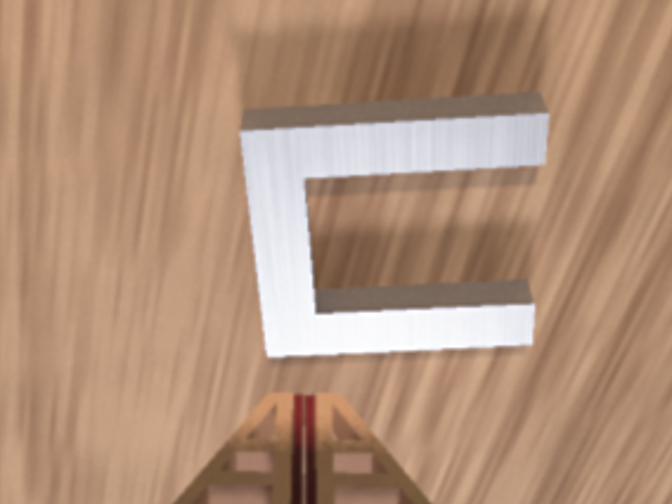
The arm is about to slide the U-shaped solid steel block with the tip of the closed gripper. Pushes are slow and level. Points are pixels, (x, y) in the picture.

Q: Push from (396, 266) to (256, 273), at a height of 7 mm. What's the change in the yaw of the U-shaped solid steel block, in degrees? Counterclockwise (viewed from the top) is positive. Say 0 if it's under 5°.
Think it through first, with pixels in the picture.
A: In the picture, it goes mostly left.
The center of mass is at (368, 234).
The push's line passes below the center of mass.
Pushing left, below the center of mass, turns it clockwise.
Answer: -10
